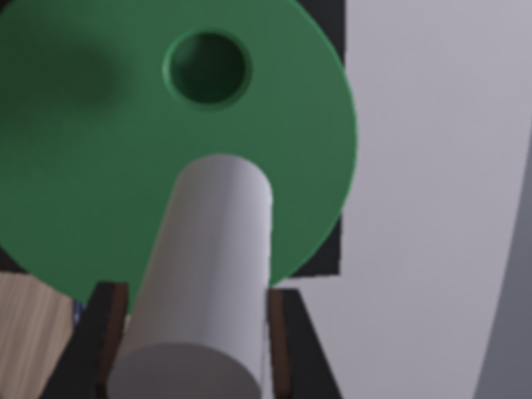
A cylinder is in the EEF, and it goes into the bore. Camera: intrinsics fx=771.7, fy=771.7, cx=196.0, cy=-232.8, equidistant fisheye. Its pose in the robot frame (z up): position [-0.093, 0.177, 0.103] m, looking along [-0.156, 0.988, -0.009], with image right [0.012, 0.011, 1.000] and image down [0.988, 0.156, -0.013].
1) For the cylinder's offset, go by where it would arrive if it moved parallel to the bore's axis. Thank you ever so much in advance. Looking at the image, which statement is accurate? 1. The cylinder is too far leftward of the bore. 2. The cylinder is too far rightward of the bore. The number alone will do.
2
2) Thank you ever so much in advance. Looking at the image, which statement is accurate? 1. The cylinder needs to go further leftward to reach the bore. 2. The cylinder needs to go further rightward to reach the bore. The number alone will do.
1
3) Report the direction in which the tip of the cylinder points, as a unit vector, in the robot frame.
[-0.06, 0.99, 0.10]
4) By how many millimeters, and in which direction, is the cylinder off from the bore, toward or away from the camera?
15 mm away from the camera
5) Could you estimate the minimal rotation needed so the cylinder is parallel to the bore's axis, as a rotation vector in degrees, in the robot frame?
[-5, 0, -3]
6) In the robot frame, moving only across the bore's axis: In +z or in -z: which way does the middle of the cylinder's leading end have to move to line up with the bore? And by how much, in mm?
3 mm -z
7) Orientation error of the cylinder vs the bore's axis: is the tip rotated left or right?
Right
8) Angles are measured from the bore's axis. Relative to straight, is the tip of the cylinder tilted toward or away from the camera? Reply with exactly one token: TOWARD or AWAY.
TOWARD
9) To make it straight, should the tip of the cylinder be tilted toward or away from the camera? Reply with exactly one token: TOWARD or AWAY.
AWAY
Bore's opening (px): (207, 70)
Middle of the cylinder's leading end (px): (221, 197)
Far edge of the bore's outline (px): (209, 106)
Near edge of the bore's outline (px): (206, 33)
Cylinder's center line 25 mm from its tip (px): (211, 257)
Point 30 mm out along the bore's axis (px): (208, 99)
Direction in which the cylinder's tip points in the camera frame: [0.11, 0.10, 0.99]
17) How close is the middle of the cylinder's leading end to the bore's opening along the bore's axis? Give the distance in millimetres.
Unclear from nearly end-on: probably 44 to 66 mm. A side view would help.
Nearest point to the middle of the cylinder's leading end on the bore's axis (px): (208, 132)
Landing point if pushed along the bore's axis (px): (217, 120)
